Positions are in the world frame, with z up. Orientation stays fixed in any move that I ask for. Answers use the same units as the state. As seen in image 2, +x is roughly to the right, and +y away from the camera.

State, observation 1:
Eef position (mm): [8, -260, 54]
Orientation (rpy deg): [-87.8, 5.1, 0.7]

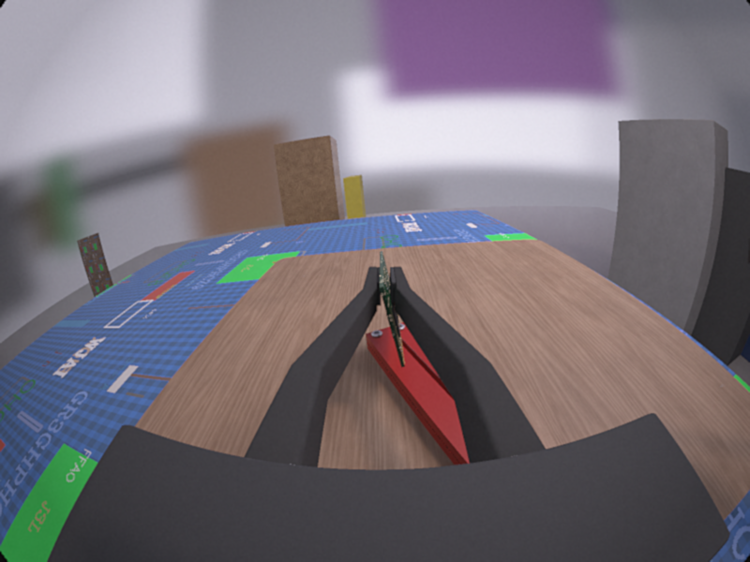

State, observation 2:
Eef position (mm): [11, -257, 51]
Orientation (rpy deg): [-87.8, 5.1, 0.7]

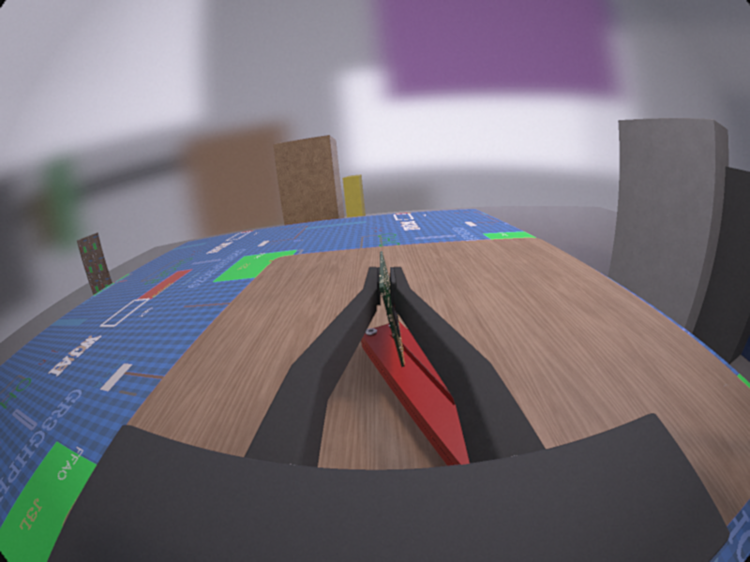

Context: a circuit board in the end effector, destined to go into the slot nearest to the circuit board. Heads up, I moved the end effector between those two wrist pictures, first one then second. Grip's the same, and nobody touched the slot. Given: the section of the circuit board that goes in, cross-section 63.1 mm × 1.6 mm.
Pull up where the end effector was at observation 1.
[8, -260, 54]

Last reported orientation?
[-87.8, 5.1, 0.7]

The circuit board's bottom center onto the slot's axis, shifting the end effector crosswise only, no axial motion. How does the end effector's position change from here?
[9, -16, 0]
